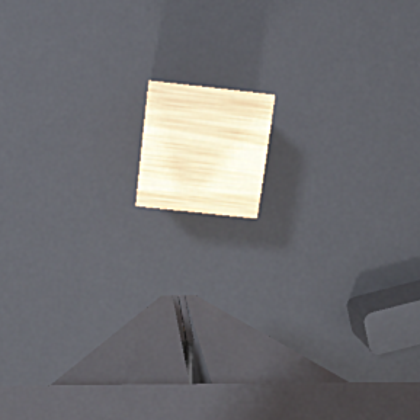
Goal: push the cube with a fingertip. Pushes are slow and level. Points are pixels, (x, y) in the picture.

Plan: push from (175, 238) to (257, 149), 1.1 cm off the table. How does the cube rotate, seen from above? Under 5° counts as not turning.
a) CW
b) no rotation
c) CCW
c
